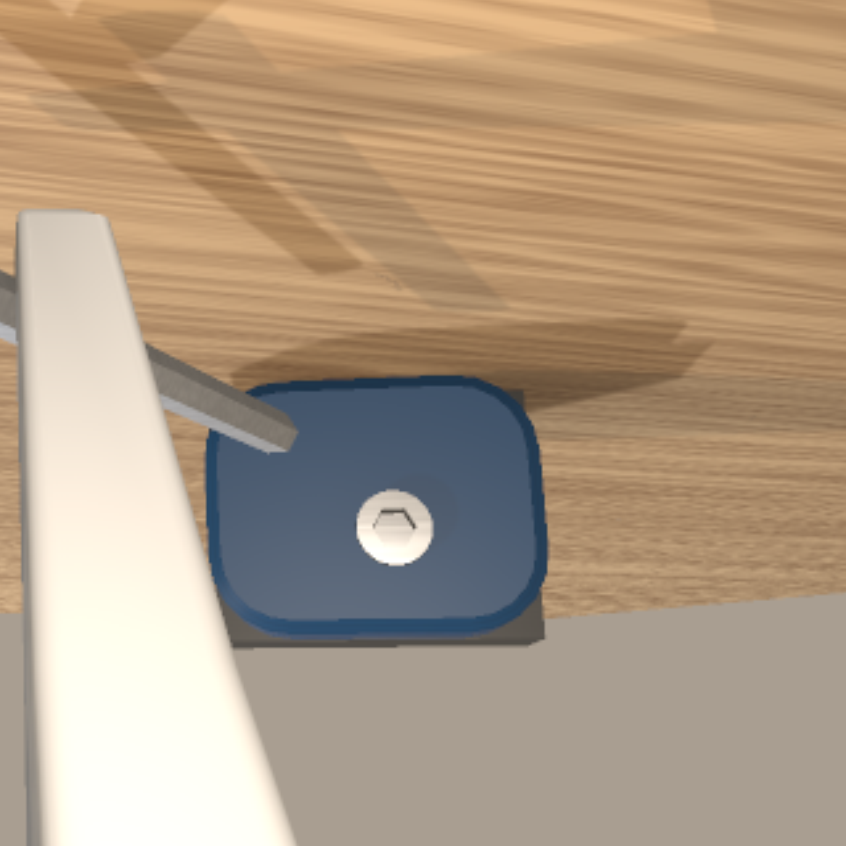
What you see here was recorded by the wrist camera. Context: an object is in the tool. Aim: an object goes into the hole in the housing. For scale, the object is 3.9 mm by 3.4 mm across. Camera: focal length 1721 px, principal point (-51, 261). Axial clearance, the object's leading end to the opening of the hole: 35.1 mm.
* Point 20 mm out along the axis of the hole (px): (400, 504)
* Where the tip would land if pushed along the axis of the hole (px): (289, 484)
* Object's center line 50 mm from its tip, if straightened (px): (249, 307)
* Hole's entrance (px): (394, 527)
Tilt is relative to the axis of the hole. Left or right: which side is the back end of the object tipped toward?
Left
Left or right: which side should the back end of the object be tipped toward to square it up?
Right
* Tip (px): (278, 433)
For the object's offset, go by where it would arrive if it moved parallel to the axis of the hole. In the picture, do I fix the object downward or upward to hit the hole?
Fix it downward in the picture.
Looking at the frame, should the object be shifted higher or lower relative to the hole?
Lower
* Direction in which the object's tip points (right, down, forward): [0.48, 0.23, 0.85]
